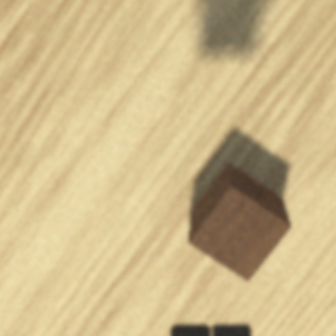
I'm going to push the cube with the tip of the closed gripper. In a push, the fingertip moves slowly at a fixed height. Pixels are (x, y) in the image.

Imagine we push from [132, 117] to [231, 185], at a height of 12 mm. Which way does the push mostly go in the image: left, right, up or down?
right

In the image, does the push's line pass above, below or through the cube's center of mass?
Above it

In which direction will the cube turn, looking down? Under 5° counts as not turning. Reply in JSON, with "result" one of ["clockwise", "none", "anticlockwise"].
{"result": "clockwise"}
